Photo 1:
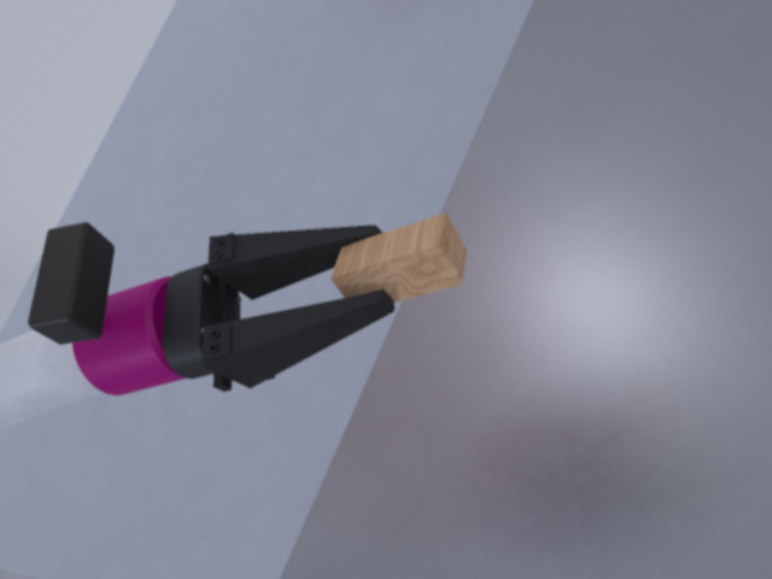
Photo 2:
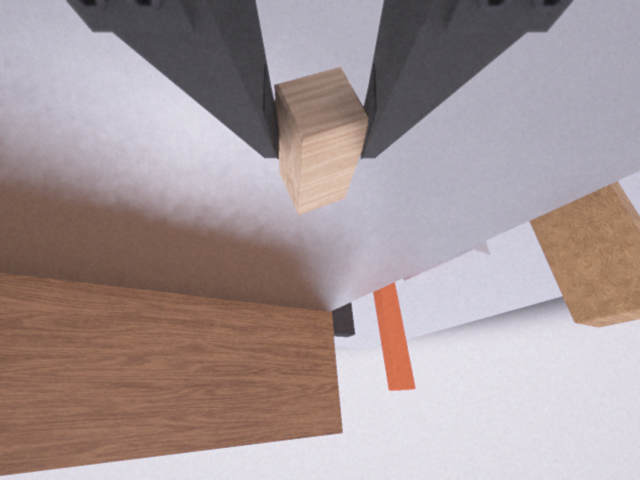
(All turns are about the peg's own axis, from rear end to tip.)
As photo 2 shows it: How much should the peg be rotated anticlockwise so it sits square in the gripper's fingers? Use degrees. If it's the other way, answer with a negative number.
-23.4
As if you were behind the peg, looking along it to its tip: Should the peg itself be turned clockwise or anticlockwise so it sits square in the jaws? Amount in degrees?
clockwise, 23.4°
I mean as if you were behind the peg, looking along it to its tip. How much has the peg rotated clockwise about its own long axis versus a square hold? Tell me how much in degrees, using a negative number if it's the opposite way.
-23.4
